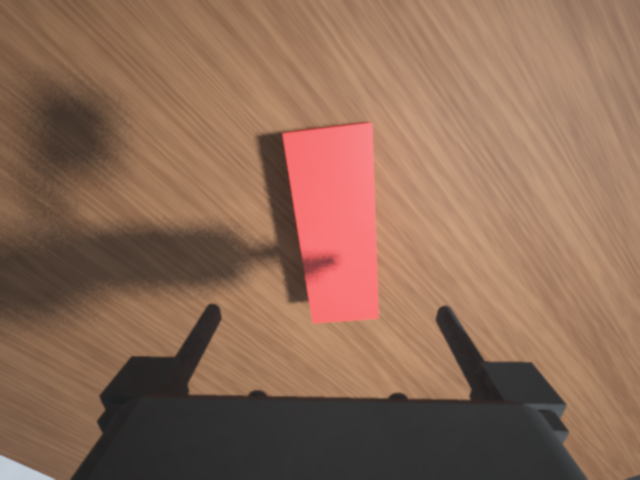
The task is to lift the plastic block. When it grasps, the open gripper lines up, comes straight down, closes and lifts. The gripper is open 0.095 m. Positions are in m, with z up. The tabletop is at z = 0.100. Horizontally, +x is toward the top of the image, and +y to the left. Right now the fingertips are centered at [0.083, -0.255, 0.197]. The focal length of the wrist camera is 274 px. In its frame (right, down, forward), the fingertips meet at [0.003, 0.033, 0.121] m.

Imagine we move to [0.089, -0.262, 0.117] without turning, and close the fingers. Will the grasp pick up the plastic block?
Yes

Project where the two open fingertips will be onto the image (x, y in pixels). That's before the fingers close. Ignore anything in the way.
[270, 230] and [406, 230]

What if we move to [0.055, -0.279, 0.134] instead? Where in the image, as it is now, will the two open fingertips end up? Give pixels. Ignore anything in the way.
[292, 285] and [430, 286]

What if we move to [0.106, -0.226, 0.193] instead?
[149, 260] and [371, 261]

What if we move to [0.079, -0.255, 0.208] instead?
[213, 337] and [444, 340]

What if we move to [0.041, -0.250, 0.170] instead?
[239, 337] and [398, 339]
